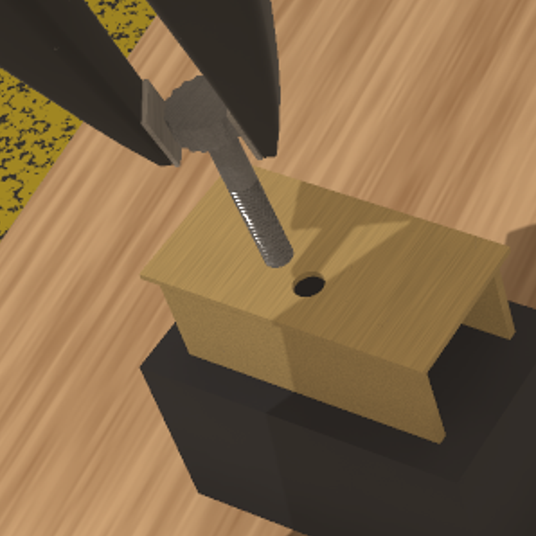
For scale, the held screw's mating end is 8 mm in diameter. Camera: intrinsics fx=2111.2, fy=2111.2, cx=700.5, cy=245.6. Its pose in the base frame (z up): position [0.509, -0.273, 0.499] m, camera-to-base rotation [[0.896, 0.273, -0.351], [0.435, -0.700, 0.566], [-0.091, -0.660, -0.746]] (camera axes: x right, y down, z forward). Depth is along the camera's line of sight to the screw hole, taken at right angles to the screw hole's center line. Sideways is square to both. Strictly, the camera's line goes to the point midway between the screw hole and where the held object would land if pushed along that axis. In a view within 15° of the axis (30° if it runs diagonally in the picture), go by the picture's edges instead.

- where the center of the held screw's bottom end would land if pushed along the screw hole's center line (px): (290, 286)
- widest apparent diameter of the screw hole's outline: 34 px
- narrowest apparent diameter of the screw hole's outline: 24 px
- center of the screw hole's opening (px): (308, 284)

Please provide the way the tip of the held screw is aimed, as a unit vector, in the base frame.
[0.07, 0.04, -1.00]

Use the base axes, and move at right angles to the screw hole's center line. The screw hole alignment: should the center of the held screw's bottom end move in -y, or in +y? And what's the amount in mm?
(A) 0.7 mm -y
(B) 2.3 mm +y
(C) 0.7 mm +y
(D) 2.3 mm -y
B
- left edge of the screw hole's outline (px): (292, 289)

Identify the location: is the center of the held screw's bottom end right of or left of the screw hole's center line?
left

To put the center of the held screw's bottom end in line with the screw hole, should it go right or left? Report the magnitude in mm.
right, 4.6 mm

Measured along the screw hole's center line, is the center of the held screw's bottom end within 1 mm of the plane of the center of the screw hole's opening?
no

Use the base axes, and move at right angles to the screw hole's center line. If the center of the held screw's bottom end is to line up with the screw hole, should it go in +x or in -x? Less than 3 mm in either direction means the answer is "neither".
+x
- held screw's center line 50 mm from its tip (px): (211, 120)
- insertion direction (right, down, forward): [0.09, 0.66, 0.75]
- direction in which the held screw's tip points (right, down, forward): [0.17, 0.65, 0.74]
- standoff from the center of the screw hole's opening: 11.5 mm
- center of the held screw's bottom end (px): (279, 256)

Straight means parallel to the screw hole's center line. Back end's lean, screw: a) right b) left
b

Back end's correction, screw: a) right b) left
a

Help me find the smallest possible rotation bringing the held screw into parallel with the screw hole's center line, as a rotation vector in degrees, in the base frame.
[-2, 4, 0]
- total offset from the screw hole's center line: 4.8 mm
